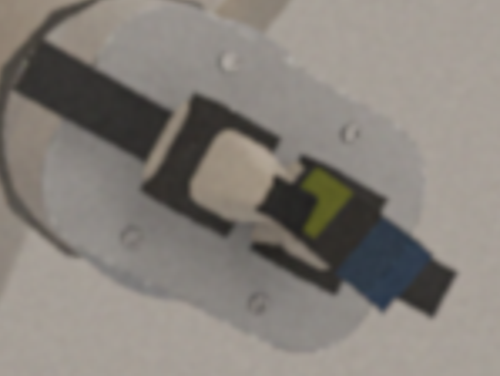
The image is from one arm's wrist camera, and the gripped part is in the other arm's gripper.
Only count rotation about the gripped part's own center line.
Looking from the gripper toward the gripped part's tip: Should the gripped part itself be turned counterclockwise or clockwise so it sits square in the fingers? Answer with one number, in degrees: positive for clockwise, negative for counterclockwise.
11

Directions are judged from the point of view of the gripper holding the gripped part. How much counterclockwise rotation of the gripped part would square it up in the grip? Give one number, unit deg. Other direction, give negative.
-11

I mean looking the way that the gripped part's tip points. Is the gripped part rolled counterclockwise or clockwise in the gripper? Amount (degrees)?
Counterclockwise, 11°

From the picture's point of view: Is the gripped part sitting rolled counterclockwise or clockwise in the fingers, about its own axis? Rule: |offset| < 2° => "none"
Clockwise
